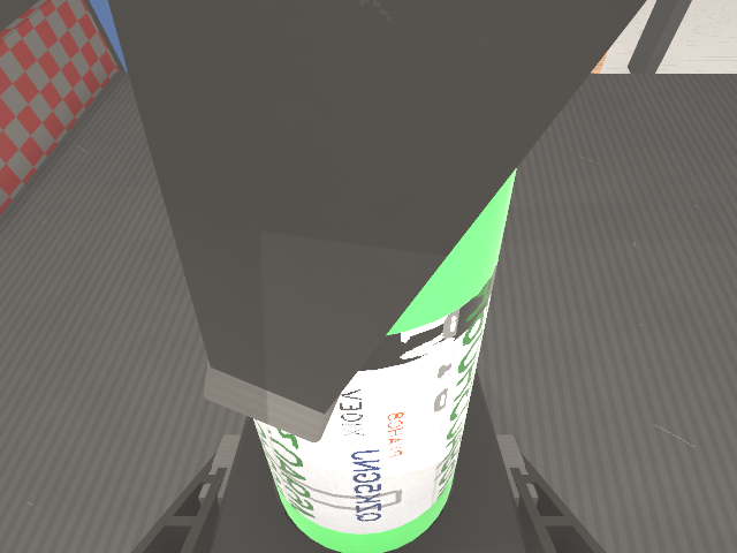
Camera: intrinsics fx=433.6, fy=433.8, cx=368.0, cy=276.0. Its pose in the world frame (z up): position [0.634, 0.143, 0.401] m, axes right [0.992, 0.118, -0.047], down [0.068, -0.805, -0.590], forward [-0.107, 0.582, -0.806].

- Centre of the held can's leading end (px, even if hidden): (364, 459)
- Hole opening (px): (363, 457)
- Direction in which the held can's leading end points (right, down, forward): [0.02, 0.77, 0.63]
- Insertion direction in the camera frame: [0.00, 0.84, 0.54]
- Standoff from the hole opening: 3 mm
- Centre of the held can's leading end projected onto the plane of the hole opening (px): (364, 465)

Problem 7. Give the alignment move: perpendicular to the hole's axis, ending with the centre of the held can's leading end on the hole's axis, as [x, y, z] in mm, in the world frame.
[-0.6, 2.3, -0.9]

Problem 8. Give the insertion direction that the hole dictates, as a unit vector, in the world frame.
[0.00, -0.37, -0.93]

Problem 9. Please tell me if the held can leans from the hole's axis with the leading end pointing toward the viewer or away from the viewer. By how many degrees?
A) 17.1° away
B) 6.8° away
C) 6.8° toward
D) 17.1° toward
B

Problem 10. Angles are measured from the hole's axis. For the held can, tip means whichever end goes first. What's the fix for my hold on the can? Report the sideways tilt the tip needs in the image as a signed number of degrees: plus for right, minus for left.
-1.5°

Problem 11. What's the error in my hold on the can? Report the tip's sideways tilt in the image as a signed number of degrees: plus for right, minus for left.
1.5°

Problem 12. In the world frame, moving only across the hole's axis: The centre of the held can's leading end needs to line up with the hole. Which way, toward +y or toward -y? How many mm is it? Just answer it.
+y, 2 mm

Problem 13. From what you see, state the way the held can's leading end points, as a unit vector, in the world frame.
[0.01, -0.25, -0.97]

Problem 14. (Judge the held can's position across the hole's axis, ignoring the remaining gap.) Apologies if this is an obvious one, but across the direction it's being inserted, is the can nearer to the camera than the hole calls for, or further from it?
nearer
